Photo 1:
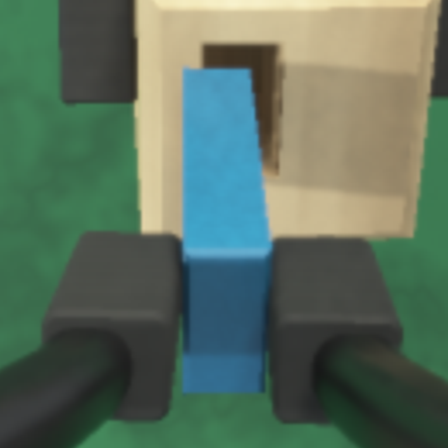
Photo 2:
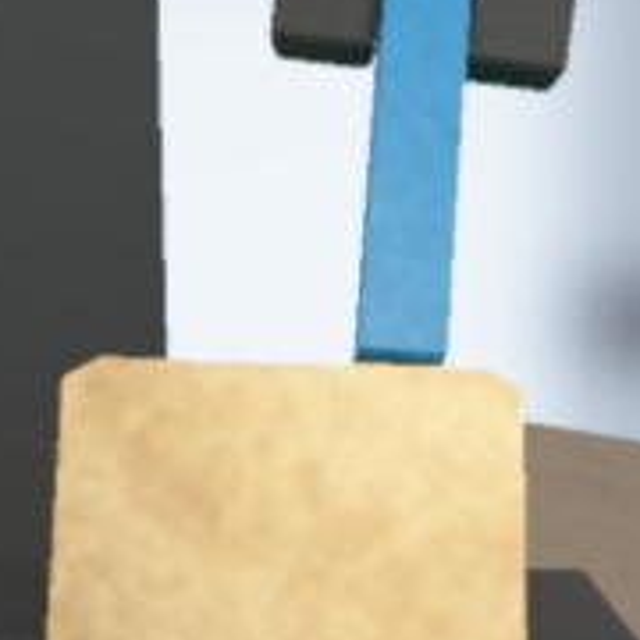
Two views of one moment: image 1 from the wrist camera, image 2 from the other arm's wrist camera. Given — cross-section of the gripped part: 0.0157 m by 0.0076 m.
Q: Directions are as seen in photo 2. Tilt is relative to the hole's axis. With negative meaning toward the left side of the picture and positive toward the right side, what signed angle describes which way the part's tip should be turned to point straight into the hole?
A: +3°
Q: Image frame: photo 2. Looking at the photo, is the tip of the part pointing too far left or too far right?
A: It's pointing too far left.
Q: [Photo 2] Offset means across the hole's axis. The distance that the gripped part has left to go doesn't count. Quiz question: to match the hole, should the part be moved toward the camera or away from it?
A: Toward it
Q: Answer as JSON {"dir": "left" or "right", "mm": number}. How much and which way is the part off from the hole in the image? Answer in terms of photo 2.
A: {"dir": "right", "mm": 3.3}
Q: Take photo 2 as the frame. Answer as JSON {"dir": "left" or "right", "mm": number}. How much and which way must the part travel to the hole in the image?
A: {"dir": "left", "mm": 3.3}
